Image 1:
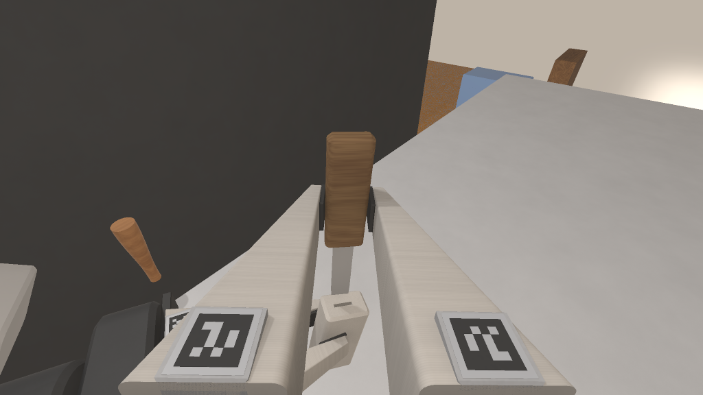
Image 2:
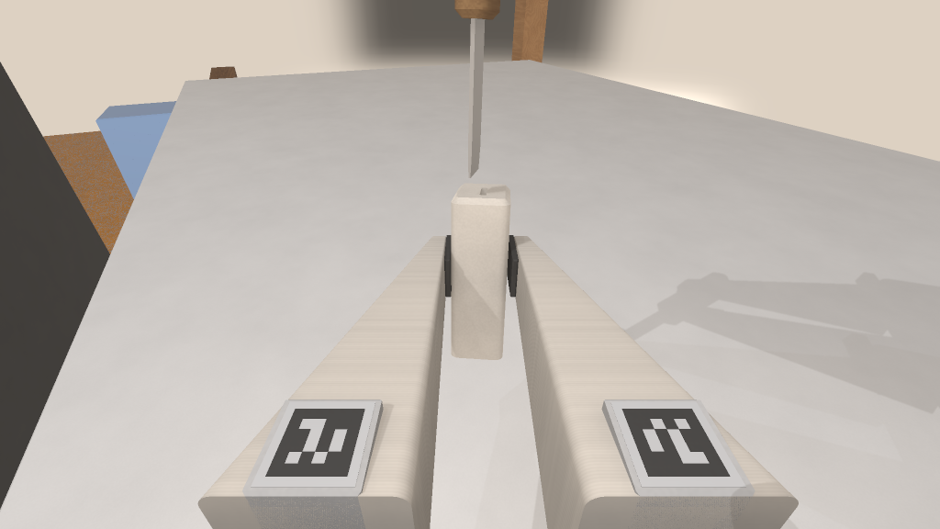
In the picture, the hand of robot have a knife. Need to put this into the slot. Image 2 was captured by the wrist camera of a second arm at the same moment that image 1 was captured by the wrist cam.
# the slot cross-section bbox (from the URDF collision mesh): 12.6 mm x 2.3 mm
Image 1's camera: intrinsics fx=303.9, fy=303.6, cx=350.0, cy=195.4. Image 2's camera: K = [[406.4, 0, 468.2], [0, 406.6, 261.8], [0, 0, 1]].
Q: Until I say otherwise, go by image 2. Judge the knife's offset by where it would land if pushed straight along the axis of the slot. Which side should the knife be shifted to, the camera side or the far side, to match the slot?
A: The far side, 2.3 mm.

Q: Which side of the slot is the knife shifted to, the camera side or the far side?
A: The camera side, 2.3 mm.

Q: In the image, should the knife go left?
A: No

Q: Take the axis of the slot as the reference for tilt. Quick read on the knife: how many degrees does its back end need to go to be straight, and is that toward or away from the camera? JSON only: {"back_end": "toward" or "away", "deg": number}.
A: {"back_end": "away", "deg": 8.8}

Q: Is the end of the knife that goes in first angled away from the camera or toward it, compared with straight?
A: away
